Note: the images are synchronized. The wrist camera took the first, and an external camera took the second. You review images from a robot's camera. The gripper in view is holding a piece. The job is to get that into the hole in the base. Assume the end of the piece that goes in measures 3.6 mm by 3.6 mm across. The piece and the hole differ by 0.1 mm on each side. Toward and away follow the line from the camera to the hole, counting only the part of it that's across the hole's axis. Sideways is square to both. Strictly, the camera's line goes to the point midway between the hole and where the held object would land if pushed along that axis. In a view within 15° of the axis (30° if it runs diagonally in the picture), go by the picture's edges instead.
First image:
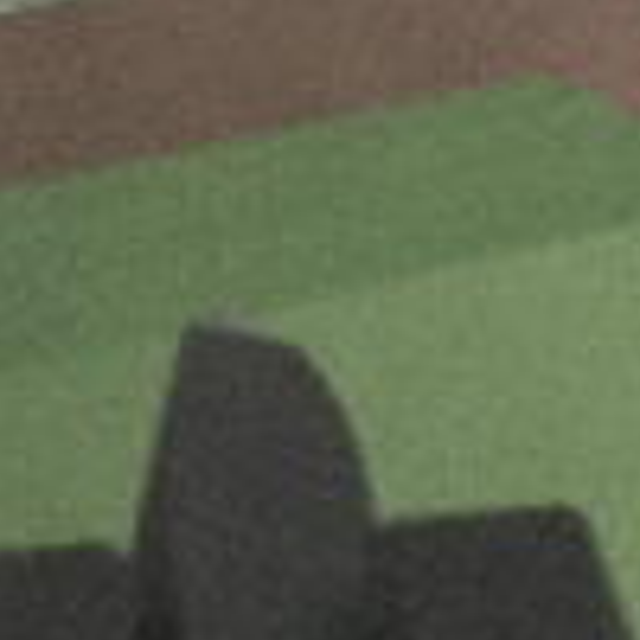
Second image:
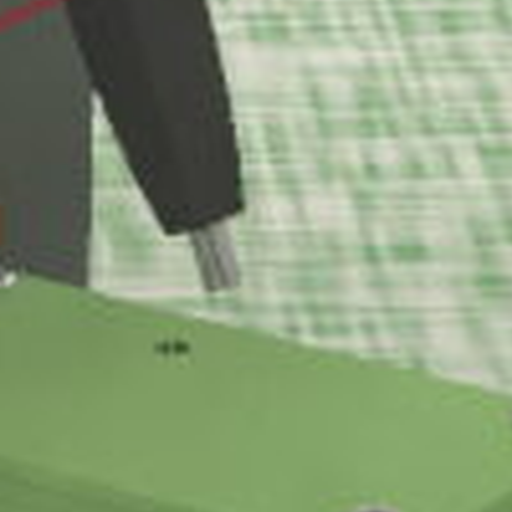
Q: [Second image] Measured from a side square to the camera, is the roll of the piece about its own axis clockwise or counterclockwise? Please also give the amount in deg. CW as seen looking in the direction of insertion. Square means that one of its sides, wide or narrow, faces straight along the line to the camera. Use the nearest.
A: Can't tell exactly from this view: somewhere between 8.0° clockwise and 59.0° counterclockwise. I'd look again from closer, or from another side.
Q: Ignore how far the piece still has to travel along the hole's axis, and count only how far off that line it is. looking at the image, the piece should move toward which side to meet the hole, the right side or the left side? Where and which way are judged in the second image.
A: the left side
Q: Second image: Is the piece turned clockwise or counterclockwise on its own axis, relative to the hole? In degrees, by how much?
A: Hard to tell from this view: probably between 28.0° clockwise and 3.0° counterclockwise. I'd look again from closer, or from another side.
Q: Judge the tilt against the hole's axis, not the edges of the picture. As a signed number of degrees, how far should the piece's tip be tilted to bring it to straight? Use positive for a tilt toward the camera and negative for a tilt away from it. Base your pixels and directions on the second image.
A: -14.6°
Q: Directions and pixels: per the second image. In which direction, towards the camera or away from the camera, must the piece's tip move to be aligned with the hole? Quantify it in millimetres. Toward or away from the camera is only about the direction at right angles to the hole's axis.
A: Towards, 7.6 mm
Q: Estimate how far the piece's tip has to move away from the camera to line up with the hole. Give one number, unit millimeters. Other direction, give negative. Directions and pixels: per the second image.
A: -7.6
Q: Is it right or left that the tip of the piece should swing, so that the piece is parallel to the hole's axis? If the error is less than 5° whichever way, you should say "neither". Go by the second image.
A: Left
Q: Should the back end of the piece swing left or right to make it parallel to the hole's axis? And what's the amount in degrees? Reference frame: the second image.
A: Right, 19.0°
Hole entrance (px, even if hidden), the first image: [210, 457]
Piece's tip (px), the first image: [229, 336]
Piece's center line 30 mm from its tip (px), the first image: [246, 546]
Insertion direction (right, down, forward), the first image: [-0.41, -0.21, 0.89]
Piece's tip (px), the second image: [225, 287]
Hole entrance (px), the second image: [171, 347]
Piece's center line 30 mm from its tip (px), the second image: [138, 10]
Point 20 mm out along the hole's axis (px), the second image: [177, 162]
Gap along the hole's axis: 3.6 mm
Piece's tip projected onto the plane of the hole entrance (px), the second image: [224, 320]
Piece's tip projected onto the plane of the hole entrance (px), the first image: [204, 318]
